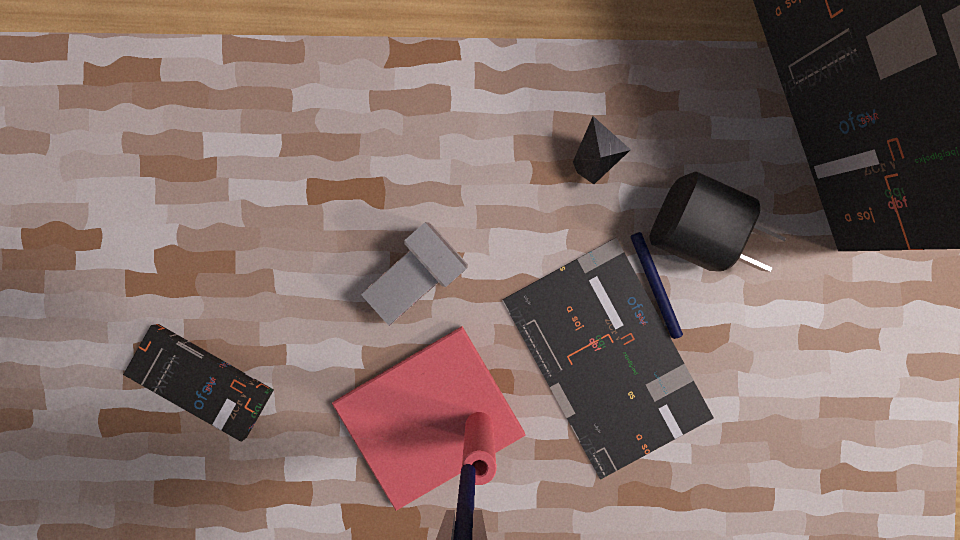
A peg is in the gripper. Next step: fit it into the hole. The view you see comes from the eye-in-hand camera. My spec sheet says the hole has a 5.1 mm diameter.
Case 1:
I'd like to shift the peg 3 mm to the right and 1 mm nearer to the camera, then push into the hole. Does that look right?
Yes. It's already straight, so go ahead.
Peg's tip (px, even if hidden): (468, 470)
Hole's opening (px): (479, 468)
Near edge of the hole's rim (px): (479, 460)
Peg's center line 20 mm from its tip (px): (466, 499)
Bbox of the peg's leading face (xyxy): [462, 464, 474, 476]
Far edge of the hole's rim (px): (478, 476)
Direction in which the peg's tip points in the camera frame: [0.01, -0.02, 1.00]
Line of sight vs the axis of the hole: 22 deg
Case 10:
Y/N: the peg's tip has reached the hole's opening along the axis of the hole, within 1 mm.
Yes
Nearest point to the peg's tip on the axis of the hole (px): (479, 468)
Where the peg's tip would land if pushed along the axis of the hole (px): (468, 470)
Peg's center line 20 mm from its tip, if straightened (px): (466, 499)
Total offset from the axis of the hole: 4 mm
